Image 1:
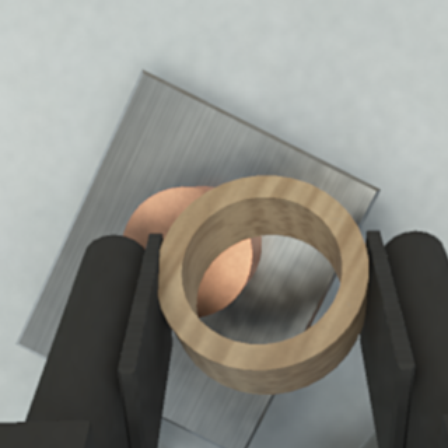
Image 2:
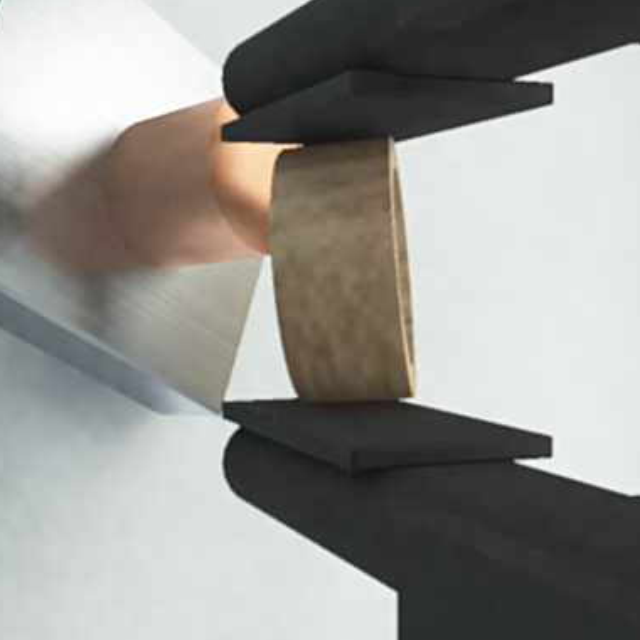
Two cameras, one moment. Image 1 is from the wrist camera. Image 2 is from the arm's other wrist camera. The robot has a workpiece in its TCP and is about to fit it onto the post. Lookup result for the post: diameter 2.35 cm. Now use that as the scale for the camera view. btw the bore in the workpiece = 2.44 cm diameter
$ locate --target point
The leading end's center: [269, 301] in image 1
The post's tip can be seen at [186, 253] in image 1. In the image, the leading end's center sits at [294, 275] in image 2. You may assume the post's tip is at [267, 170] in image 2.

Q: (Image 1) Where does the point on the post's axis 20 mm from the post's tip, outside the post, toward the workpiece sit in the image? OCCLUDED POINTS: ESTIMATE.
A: [163, 265]
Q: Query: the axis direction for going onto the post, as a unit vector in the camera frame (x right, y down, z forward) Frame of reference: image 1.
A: [0.06, -0.12, 0.99]
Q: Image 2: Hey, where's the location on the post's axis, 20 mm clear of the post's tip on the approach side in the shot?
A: [389, 145]
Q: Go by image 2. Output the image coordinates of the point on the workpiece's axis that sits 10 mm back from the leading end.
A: [375, 268]
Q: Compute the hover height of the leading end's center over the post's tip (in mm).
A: 9 mm
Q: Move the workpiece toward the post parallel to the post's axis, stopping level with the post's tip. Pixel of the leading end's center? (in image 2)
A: [239, 281]
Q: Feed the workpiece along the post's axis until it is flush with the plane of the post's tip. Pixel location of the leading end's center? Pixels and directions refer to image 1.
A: [273, 293]
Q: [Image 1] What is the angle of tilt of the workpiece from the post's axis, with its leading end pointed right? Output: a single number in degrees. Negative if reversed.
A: 1
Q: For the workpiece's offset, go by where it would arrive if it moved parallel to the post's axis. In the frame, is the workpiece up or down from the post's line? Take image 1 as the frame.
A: It's down from the line in the frame.
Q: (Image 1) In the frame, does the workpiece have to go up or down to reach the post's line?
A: It has to go up in the frame.
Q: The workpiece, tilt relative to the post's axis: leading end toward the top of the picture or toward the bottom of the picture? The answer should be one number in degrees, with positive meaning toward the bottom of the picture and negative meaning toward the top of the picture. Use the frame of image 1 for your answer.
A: 30
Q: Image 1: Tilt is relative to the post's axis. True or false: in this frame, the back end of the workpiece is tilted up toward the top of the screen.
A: True
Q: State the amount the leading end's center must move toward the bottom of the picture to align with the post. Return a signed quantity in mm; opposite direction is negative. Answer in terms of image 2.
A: -14
